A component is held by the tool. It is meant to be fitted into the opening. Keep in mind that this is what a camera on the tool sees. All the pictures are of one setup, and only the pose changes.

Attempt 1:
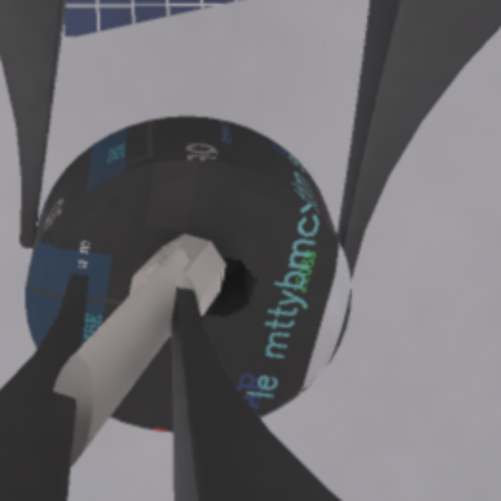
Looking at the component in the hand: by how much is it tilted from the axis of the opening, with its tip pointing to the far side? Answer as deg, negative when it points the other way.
14
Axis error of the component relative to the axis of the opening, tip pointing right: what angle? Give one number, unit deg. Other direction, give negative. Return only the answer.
16
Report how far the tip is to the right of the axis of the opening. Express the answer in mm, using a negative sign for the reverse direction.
-3.2

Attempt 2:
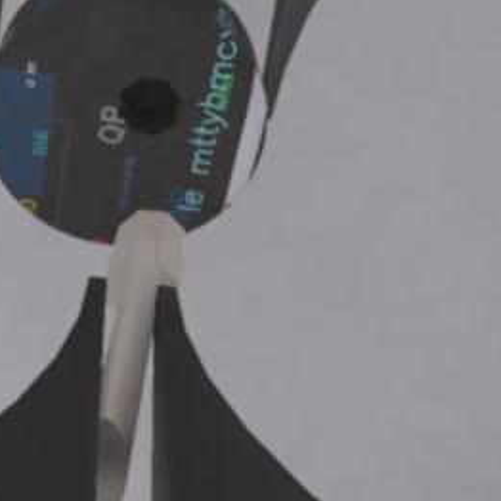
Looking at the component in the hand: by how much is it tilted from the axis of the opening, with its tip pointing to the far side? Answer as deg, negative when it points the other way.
4
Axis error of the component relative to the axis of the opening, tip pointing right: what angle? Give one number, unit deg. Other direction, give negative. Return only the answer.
6
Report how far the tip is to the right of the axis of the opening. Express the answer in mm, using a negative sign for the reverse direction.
0.6
